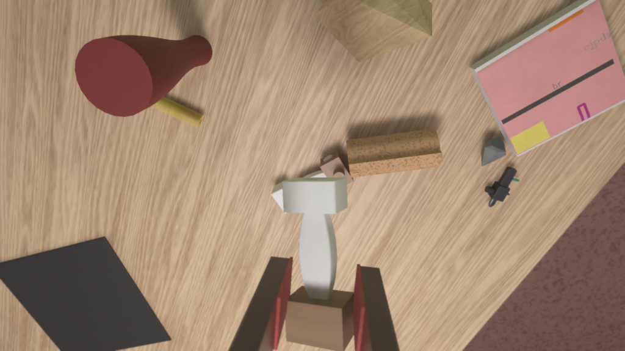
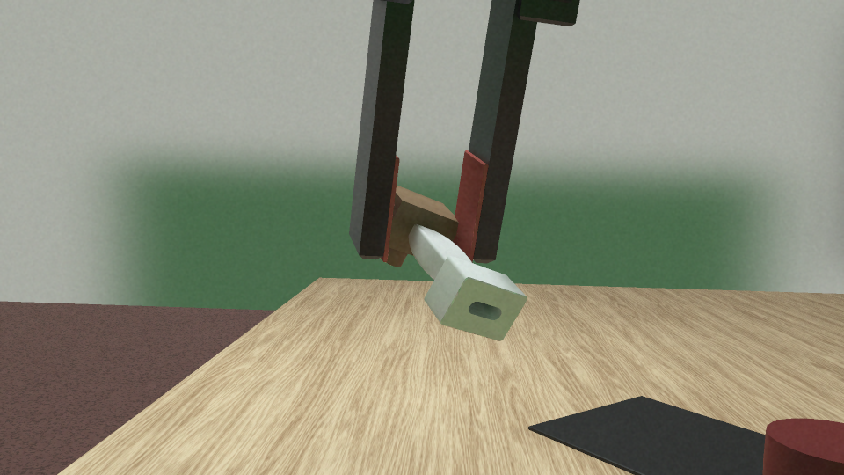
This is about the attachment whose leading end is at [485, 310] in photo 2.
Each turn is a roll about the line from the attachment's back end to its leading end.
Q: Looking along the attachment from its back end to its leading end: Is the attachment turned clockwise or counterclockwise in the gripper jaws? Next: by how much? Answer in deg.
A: 20 deg counterclockwise
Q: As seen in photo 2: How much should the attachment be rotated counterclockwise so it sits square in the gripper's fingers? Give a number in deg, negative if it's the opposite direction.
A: 20
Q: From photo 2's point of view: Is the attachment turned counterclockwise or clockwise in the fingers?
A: Clockwise
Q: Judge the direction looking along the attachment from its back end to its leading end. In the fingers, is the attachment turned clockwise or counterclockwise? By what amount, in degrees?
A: 20 deg counterclockwise
